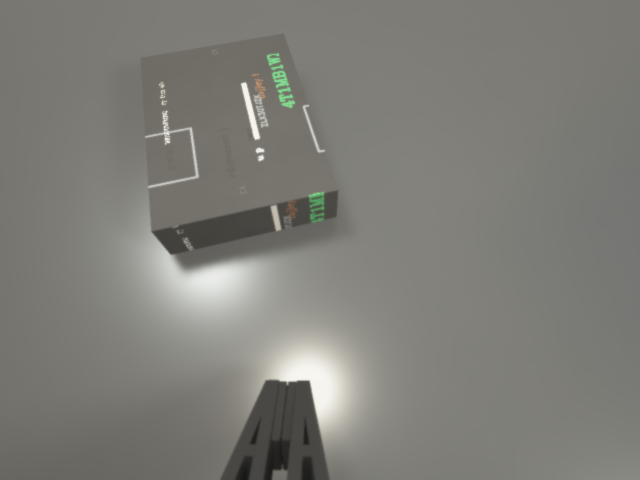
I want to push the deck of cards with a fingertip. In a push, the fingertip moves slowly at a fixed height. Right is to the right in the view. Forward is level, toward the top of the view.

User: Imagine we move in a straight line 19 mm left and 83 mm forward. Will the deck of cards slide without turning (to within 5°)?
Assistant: Yes

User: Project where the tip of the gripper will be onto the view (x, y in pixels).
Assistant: [247, 169]
